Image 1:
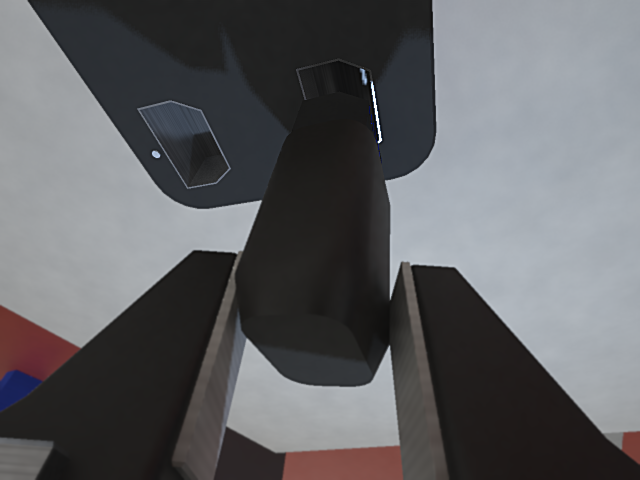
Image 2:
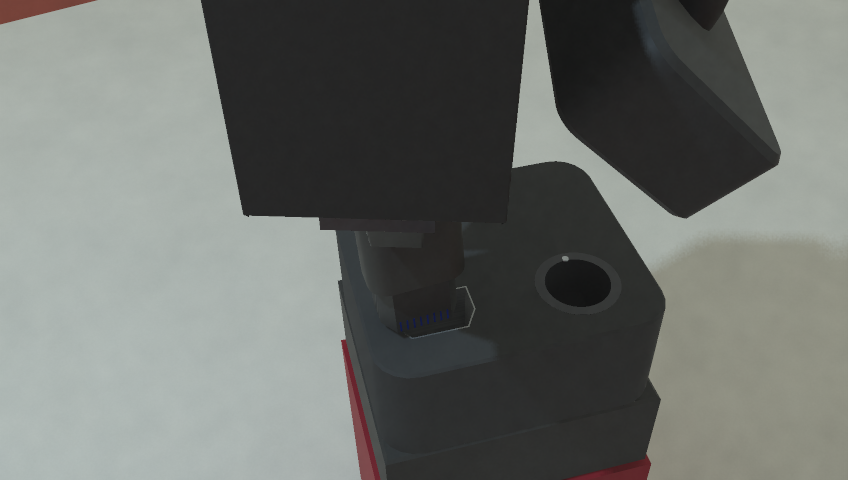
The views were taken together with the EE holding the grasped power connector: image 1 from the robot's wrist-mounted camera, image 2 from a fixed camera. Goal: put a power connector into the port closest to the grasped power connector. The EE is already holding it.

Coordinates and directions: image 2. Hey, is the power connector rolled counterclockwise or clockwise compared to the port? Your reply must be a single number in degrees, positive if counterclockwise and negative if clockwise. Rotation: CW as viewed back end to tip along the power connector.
3
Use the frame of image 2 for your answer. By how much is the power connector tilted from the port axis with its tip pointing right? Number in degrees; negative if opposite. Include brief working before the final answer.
Tip at (418, 309)
20 mm back along its center line: (411, 255)
If it were straight, that would be at (415, 258)
The difference has a component of 4.3 px left
At about 3.81 px/mm, that's 4.3 / 3.81 = 1.1 mm
Its back end leans asin(1.1 / 20) = 3° that way, so its tip points right
Final answer: 3
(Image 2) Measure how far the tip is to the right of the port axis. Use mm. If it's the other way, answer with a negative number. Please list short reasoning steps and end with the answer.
Tip at (418, 309), port at (433, 313)
Gap along the axis ≈ 2.9 mm
Pushed straight in, it lands at (418, 316)
Its miss has a component of 15.4 px left
Scale that way ≈ 3.57 px/mm
Offset = 15.4 / 3.57 = 4.3 mm
Final answer: -4.3
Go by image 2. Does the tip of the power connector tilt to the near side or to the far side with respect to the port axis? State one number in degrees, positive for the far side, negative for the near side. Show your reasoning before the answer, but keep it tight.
If it were straight, the power connector would be seen about 42° from end-on
It's seen about 45° from end-on
Its back end leans 45 - 42 = 3° to the far side, so its tip points to the near side
Final answer: -3
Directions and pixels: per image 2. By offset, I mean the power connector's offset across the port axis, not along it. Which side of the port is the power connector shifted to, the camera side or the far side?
The camera side, 1.0 mm.
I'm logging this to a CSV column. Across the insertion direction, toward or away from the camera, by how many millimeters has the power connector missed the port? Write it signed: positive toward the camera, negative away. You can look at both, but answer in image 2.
1.0
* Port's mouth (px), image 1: (343, 114)
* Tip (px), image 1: (346, 138)
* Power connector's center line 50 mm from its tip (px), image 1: (313, 341)
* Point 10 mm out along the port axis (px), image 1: (341, 136)
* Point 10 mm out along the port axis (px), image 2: (432, 288)
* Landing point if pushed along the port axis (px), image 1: (346, 132)
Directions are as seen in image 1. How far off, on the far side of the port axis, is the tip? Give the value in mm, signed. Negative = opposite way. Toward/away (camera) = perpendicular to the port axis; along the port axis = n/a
4.3
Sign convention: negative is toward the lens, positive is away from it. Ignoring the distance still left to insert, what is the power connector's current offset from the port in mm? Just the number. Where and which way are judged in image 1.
4.3
